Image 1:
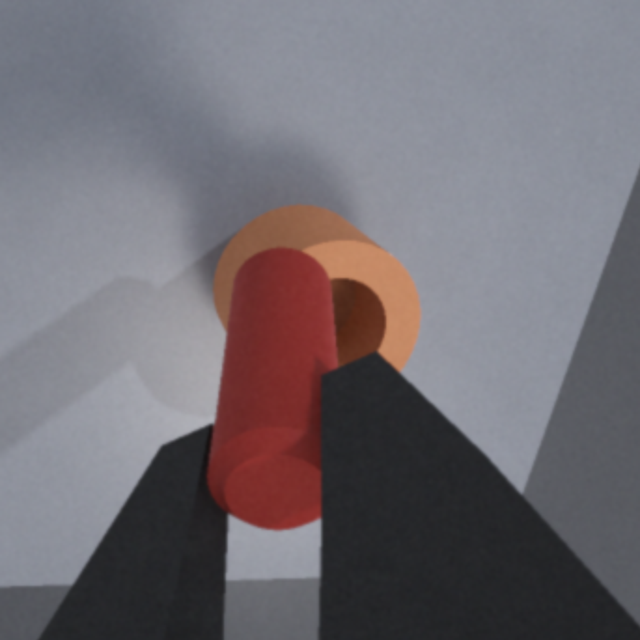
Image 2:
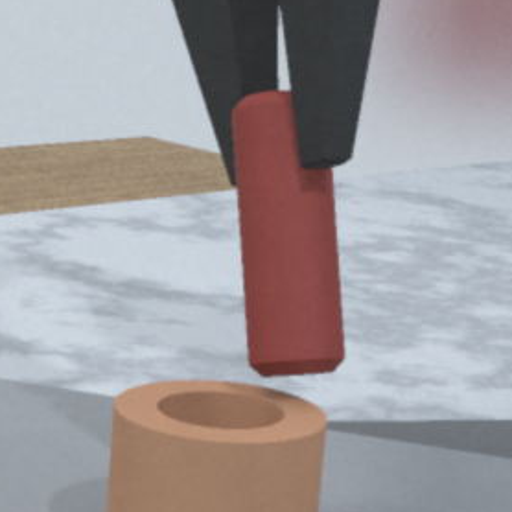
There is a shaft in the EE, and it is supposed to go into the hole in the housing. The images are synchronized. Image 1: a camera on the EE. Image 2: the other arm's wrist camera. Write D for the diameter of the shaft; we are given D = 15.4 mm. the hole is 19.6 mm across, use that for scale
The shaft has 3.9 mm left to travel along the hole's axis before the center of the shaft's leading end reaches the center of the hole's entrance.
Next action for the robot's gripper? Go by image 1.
Tilt the shaft's tail end 17° right and 9° up in the image, pivoting on its tip. Shift the shaft 10 mm right and 11 mm down in the image. Then guide it straight in.
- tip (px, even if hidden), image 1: (282, 284)
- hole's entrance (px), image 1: (333, 331)
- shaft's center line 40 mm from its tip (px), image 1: (277, 466)
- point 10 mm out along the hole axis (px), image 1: (355, 357)
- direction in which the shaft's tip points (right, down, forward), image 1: [0.02, -0.51, 0.86]
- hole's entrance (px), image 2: (220, 409)
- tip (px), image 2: (297, 374)
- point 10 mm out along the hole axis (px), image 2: (226, 346)
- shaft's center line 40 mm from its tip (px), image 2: (280, 122)
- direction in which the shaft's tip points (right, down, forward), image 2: [0.07, 1.00, -0.03]
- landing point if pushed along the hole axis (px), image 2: (295, 398)
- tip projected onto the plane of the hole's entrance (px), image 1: (275, 276)
